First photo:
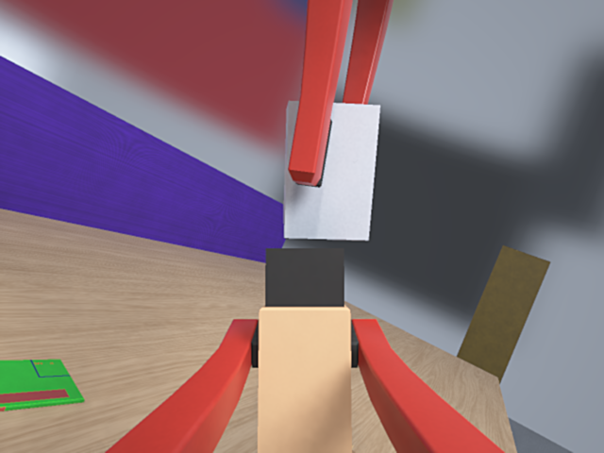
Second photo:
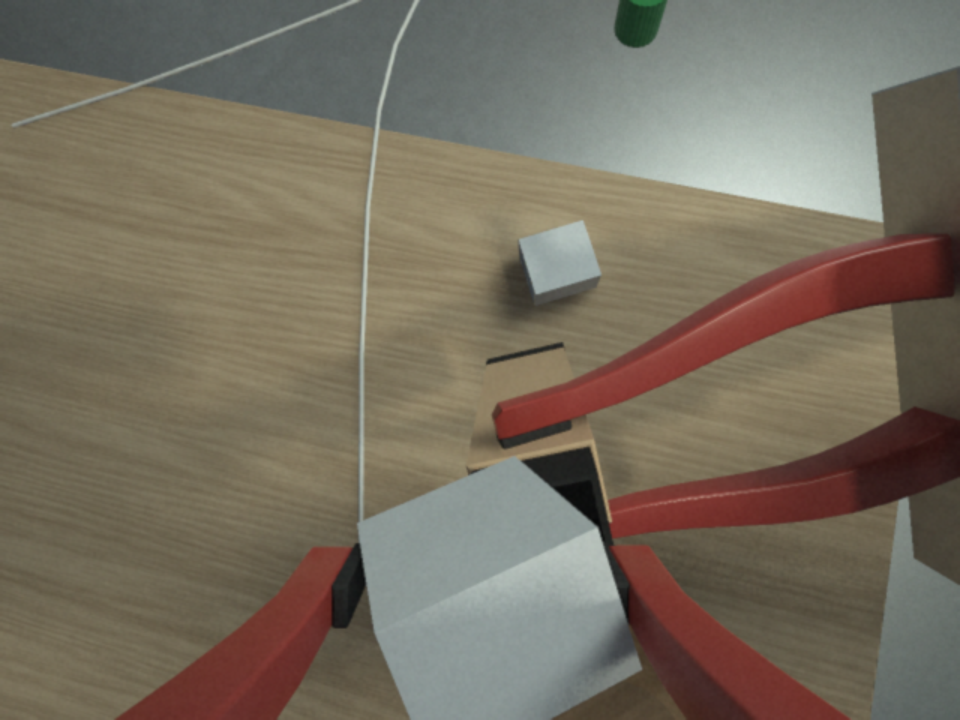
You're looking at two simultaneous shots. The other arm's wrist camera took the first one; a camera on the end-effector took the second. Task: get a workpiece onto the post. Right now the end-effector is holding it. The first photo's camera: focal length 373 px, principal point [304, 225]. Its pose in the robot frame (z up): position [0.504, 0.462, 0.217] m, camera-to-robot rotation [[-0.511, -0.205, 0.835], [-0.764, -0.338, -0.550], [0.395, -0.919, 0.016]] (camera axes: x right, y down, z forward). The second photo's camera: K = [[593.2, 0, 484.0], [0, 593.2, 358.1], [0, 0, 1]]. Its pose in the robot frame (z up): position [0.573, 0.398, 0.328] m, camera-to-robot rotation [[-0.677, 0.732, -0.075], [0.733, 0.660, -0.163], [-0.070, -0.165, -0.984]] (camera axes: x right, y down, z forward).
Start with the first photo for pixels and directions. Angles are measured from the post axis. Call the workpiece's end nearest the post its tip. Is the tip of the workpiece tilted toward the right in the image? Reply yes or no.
no
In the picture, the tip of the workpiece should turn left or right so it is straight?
right
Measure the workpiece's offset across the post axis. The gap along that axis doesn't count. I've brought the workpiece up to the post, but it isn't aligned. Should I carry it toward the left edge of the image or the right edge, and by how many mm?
The left edge, 4.3 mm
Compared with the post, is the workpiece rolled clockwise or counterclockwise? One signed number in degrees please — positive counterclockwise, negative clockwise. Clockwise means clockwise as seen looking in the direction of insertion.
4
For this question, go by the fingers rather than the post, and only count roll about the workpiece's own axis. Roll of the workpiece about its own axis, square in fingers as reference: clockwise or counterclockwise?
Counterclockwise
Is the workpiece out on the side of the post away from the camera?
Yes
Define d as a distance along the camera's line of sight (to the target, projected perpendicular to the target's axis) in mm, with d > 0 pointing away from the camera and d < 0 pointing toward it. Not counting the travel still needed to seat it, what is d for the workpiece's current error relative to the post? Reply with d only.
14.4
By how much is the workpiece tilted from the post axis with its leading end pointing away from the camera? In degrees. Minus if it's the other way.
20
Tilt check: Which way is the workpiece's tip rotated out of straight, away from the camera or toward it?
The tip is rotated 20° away from the camera.
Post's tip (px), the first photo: [304, 250]
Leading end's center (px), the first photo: [320, 226]
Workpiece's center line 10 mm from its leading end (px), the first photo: [322, 191]
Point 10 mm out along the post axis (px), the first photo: [304, 210]
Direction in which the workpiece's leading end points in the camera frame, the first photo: [-0.04, 0.97, 0.24]
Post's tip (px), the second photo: [541, 526]
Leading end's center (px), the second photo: [457, 541]
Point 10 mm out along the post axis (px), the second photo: [543, 557]
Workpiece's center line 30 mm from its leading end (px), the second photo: [510, 638]
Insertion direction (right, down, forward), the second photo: [0.06, -0.25, 0.97]
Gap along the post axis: 7.6 mm
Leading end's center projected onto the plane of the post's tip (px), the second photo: [461, 519]
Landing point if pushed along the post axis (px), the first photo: [320, 252]
